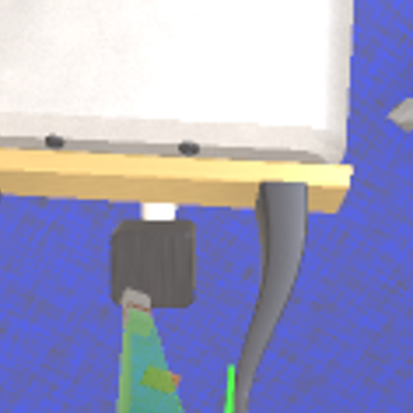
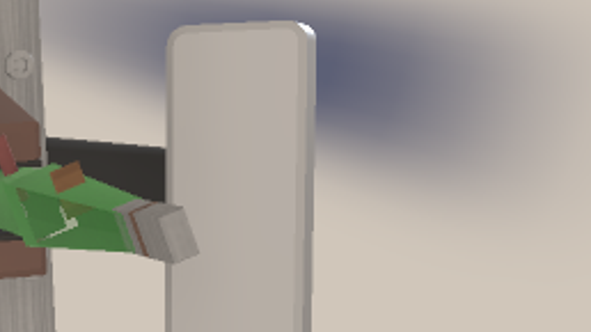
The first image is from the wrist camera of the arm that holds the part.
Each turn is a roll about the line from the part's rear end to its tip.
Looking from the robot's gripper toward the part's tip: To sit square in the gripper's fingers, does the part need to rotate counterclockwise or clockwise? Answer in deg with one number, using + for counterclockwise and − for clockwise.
18

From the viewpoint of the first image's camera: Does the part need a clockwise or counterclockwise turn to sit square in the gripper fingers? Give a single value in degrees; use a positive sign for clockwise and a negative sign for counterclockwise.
-18

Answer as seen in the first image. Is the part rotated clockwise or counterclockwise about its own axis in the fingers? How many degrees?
Clockwise, 18°
